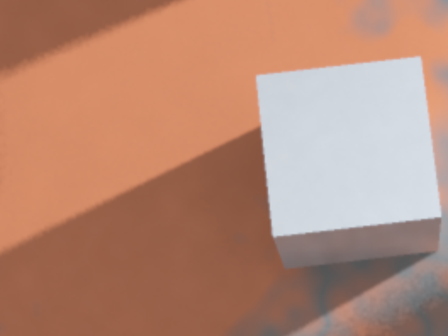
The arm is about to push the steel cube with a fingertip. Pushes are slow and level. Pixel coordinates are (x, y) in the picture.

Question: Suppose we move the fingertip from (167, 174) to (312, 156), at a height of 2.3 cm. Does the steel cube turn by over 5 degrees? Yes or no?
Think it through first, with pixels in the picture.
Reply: In the picture, it goes mostly right.
The center of mass is at (350, 166). Projected to the push's height, it's at (348, 152).
The push's line passes through the center of mass.
Pushing right, through the center of mass, slides it with almost no turn.
Answer: No
